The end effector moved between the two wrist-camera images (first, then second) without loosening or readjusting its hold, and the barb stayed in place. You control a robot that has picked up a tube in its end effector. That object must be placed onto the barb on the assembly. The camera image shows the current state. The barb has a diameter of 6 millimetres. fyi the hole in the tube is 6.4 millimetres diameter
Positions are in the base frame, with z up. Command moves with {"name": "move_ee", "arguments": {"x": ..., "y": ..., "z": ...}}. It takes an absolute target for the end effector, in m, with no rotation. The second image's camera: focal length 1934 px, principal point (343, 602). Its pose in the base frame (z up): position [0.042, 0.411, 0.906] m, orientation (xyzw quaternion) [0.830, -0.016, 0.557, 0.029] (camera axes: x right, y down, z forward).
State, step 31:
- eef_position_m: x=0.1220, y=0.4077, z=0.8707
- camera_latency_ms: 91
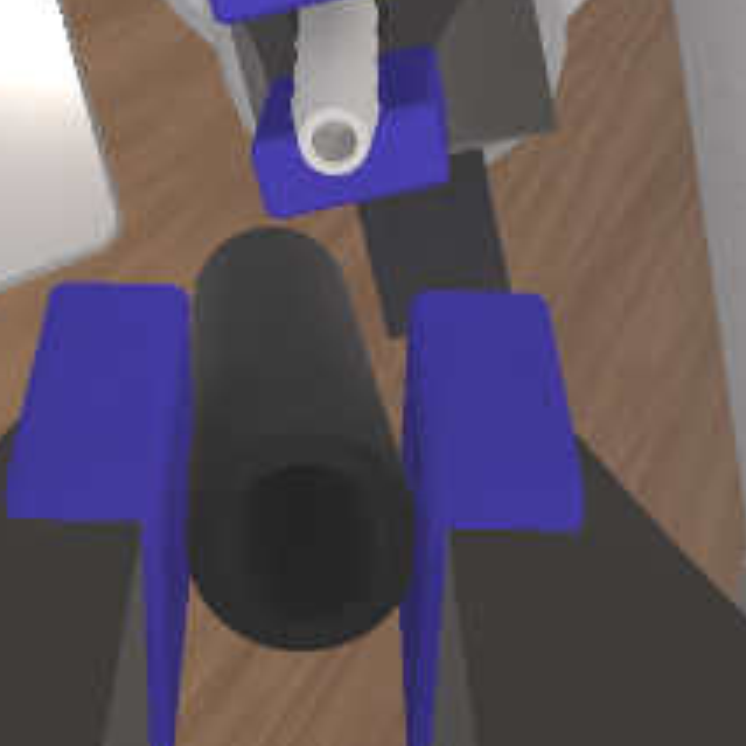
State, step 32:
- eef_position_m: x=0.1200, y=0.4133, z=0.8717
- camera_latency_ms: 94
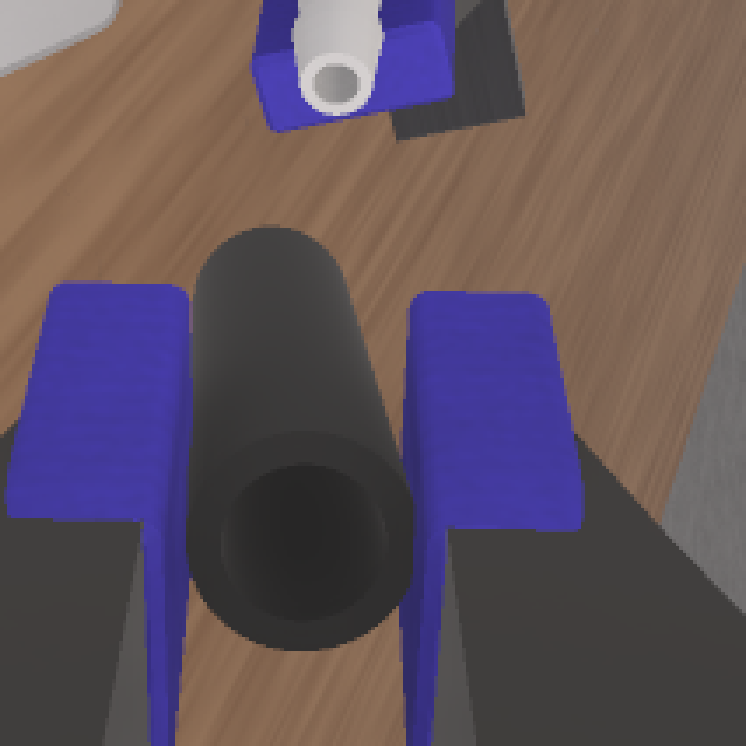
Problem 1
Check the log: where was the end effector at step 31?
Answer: x=0.1220, y=0.4077, z=0.8707

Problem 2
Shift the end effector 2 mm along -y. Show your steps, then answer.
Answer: Now at x=0.1200, y=0.4133, z=0.8717
Move by x=0.0000, y=-0.0020, z=0.0000
x: 0.1200 + 0.0000 = 0.1200
y: 0.4133 - 0.0020 = 0.4113
z: 0.8717 + 0.0000 = 0.8717
Final answer: {"name": "move_ee", "arguments": {"x": 0.1200, "y": 0.4113, "z": 0.8717}}
